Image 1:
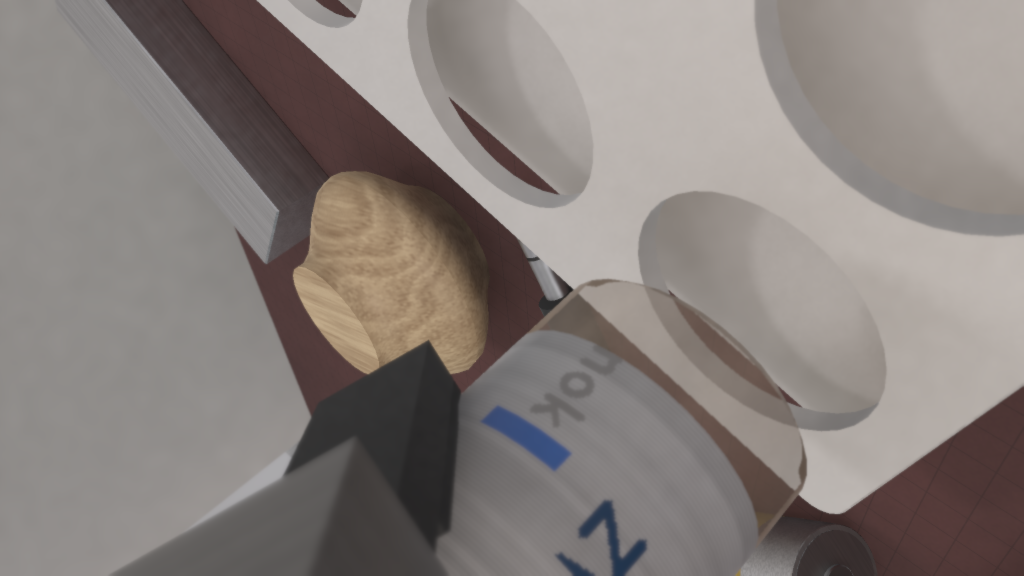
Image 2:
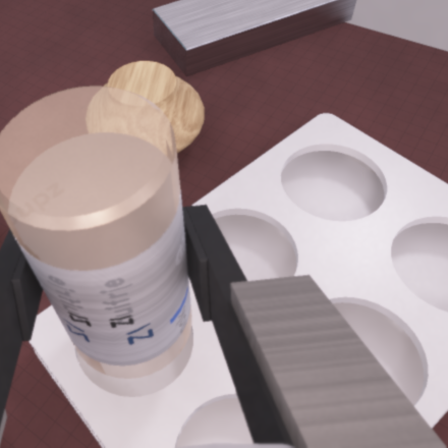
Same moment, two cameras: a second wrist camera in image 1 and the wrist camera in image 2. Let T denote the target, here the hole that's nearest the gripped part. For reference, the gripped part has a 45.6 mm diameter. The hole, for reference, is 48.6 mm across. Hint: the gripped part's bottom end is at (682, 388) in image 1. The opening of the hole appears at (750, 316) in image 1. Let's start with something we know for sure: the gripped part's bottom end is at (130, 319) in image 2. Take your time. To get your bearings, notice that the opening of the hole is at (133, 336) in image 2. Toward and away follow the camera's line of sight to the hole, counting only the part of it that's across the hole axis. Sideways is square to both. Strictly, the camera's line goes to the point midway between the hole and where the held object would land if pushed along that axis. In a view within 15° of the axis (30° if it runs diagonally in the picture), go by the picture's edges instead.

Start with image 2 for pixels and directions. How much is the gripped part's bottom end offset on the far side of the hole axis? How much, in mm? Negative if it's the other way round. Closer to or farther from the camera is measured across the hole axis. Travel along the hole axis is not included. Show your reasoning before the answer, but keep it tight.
Image 2: leading end at (130, 319), hole at (133, 336)
Image 1: leading end at (682, 388), hole at (750, 316)
Let g be the gap along the axis, d the offset away from image 2's camera, and s the offset to the right in image 2
s ≈ 0.3 mm
In image 2 it looks 6.1 mm out along the axis: 0.41 g + 0.91 d = 6.1
In image 1 it looks 15.2 mm out along the axis: 0.82 g + 0.53 d - 0.22 s = 15.2
Solving: g = 20.2 mm, d = -2.4 mm
Final answer: -2.4
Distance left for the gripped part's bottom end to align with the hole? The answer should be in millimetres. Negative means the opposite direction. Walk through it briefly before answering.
Leading end at (130, 319), hole at (133, 336)
Gap along the axis ≈ 20.4 mm
Pushed straight in, it lands at (135, 342)
Its miss has a component of 0.7 px right
Scale that way ≈ 2.47 px/mm
Offset = 0.7 / 2.47 = 0.3 mm
Final answer: +0.3
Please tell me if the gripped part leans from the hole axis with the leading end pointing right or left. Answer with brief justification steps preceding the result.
Leading end at (130, 319)
50 mm back along its center line: (109, 247)
If it were straight, that would be at (116, 246)
The difference has a component of 8.0 px left
At about 3.34 px/mm, that's 8.0 / 3.34 = 2.4 mm
Its back end leans asin(2.4 / 50) = 3° that way, so its leading end points right
Final answer: Right
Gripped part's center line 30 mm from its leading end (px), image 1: (556, 525)
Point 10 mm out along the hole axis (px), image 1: (714, 351)
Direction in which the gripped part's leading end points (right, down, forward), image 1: [0.67, -0.60, 0.43]
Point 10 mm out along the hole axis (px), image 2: (131, 325)
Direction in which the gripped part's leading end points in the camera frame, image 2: [0.14, 0.61, 0.78]
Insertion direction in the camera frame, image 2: [0.09, 0.62, 0.78]
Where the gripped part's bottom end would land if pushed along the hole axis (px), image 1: (760, 313)
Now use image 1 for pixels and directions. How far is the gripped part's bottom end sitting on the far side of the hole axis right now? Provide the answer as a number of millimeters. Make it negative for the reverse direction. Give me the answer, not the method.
-2.5
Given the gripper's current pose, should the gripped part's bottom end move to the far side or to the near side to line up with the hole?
Far side
